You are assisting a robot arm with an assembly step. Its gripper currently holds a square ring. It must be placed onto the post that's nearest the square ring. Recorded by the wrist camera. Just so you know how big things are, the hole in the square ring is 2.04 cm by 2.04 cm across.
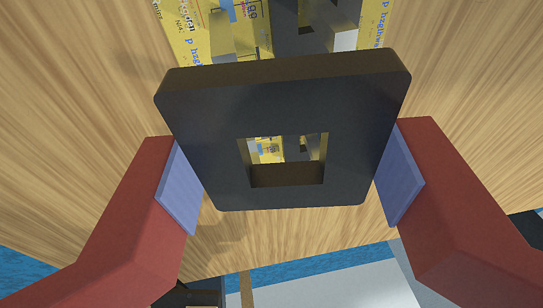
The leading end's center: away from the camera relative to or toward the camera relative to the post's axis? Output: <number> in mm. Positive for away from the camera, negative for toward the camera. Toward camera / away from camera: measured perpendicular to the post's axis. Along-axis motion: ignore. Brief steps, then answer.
Leading end at (283, 139), post at (226, 66)
Gap along the axis ≈ 46.0 mm
Pushed straight on, it lands at (257, 57)
Its miss has a component of 2.0 px toward the camera
Scale that way ≈ 2.38 px/mm
Offset = 2.0 / 2.38 = 0.8 mm
Answer: -0.8

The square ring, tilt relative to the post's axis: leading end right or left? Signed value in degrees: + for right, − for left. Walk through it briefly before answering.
Leading end at (283, 139)
10 mm back along its center line: (284, 168)
If it were straight, that would be at (292, 167)
The difference has a component of 7.5 px left
At about 4.01 px/mm, that's 7.5 / 4.01 = 1.9 mm
Its rear end leans asin(1.9 / 10) = 11° that way, so its leading end points right
Answer: 11
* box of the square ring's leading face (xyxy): [162, 45, 398, 189]
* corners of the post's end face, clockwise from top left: (210, 57), (235, 52), (240, 74), (217, 79)
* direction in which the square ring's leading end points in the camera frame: [0.00, -0.76, 0.65]
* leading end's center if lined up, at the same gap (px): (237, 151)
